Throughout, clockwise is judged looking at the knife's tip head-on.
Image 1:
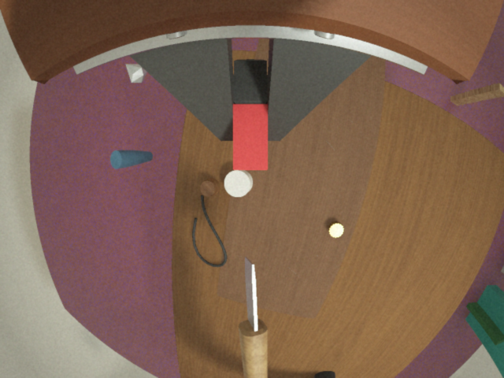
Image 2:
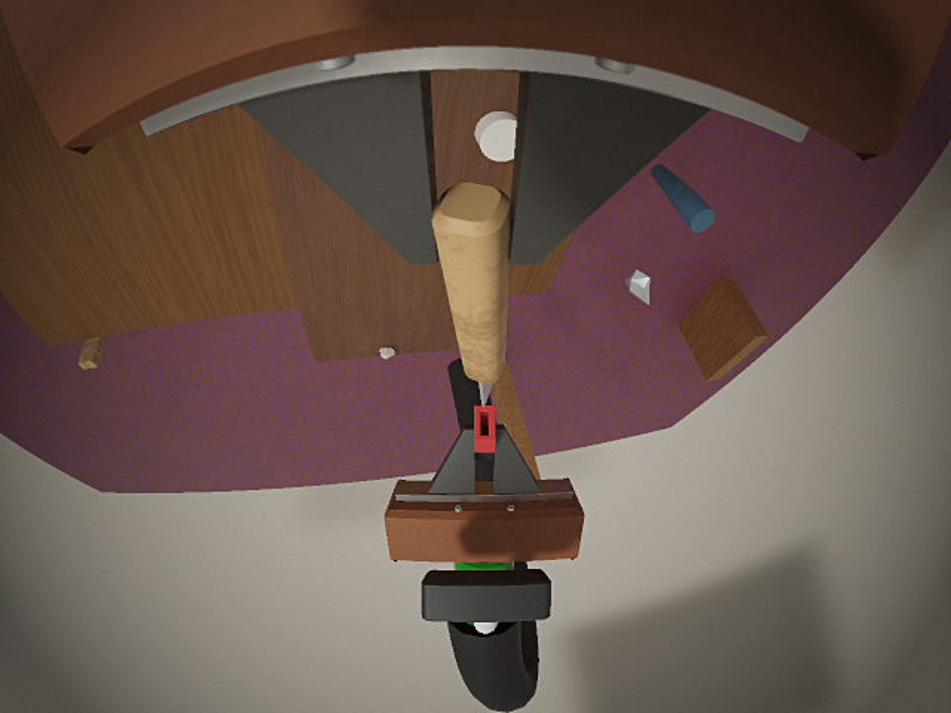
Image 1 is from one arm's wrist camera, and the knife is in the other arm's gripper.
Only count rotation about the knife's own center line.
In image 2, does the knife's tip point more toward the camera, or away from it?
away
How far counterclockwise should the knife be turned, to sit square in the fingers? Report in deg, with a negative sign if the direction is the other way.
-19
